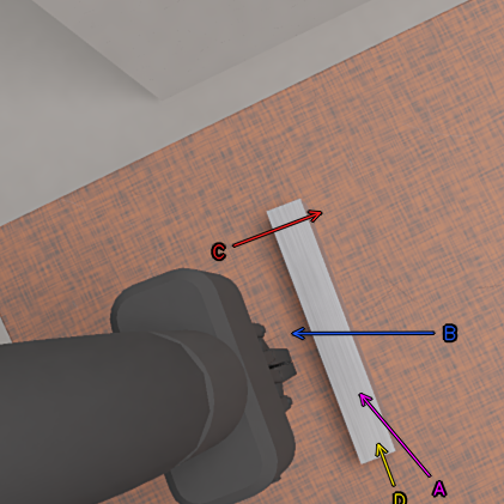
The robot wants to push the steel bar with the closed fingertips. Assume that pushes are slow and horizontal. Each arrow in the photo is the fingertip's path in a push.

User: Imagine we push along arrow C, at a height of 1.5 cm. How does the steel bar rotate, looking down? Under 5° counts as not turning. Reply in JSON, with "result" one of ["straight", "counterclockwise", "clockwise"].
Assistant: {"result": "clockwise"}

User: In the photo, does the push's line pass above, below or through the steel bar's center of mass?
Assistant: Above it

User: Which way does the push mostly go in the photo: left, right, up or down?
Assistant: right
